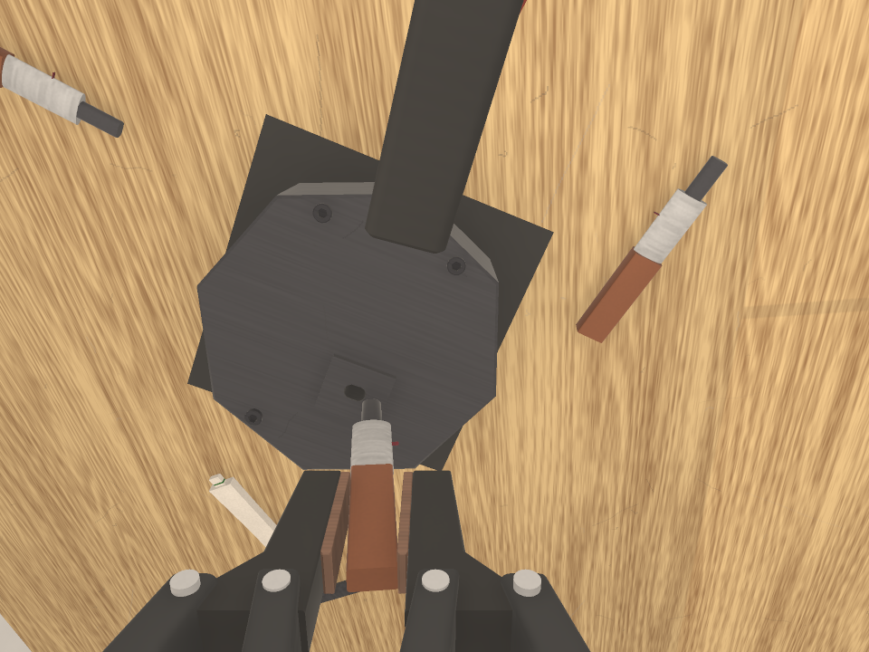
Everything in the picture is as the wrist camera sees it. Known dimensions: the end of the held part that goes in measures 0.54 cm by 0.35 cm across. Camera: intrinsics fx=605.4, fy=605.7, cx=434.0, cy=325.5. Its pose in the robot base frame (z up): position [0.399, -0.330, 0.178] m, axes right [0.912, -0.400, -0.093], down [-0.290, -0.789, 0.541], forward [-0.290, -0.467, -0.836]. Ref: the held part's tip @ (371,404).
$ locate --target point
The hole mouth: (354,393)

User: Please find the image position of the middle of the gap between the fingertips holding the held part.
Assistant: (377,489)
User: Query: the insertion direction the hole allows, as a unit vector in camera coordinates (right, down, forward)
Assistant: [0.00, -0.33, 0.94]
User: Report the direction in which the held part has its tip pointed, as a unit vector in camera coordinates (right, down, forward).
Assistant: [-0.10, -0.37, 0.92]
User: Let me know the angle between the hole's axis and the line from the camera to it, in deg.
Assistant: 27°
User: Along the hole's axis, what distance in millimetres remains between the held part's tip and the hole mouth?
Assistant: 0.8 mm
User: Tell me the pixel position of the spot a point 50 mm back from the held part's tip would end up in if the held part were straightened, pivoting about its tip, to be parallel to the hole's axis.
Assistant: (348,513)
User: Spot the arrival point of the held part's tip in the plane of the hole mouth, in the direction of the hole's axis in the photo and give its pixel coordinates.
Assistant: (371,403)
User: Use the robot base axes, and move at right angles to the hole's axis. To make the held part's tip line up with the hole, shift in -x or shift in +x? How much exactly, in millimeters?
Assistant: -x, 3.1 mm
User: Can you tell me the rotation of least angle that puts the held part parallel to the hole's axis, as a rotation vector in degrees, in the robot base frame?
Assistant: [-4, -4, 2]
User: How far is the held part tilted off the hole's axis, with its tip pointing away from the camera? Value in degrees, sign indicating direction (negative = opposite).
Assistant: -1
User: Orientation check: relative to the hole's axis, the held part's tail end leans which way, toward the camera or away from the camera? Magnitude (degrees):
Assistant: away, 1°
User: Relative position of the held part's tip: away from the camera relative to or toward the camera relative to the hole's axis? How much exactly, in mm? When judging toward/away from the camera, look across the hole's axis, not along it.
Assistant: away, 1.9 mm
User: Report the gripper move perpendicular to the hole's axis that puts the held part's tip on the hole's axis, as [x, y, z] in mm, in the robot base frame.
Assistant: [-3.1, 4.8, -0.3]
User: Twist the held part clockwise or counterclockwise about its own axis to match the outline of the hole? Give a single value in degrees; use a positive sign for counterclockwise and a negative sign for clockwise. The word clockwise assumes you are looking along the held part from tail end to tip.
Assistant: -21
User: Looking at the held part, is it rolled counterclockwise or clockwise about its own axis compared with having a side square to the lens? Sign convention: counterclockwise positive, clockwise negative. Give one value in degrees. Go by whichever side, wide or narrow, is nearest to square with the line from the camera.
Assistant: 1
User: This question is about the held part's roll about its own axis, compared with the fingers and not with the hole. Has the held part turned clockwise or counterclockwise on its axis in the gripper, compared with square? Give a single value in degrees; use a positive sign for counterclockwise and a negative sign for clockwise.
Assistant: -1
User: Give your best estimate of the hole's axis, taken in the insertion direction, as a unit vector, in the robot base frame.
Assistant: [-0.18, -0.18, -0.97]
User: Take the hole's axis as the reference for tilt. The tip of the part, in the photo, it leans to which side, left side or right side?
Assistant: left
